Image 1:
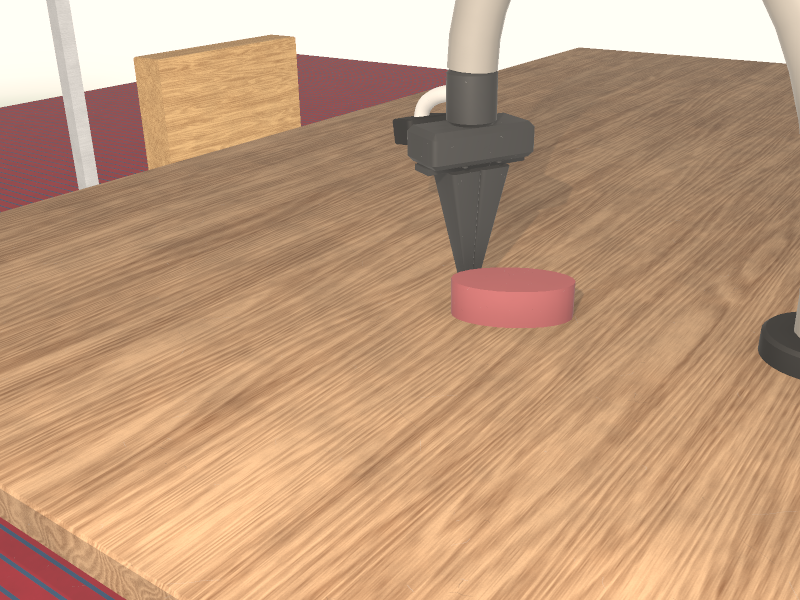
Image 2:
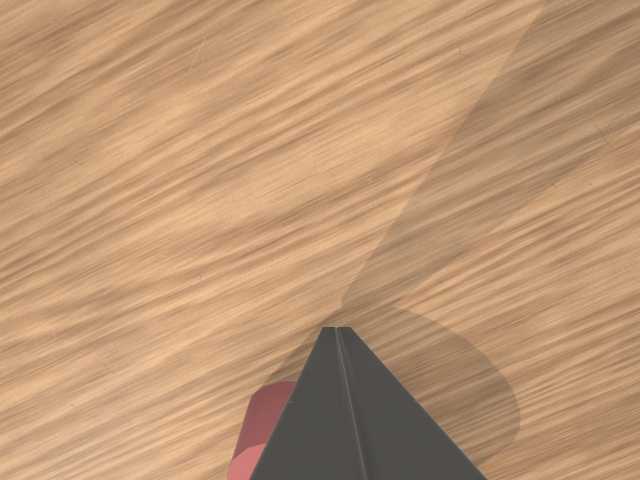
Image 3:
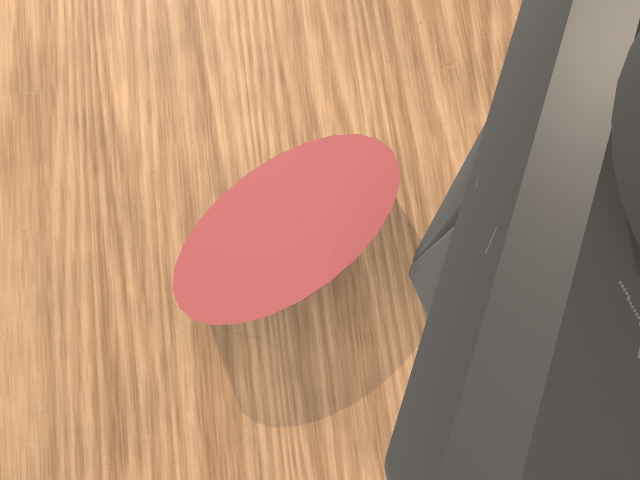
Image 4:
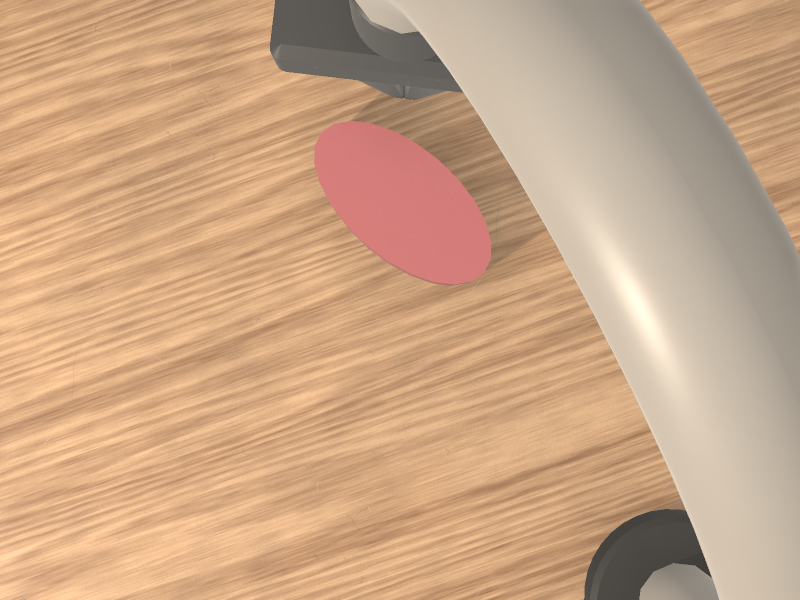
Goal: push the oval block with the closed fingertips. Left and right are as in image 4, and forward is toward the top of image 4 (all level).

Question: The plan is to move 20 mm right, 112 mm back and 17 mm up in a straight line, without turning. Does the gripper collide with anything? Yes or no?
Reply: Yes
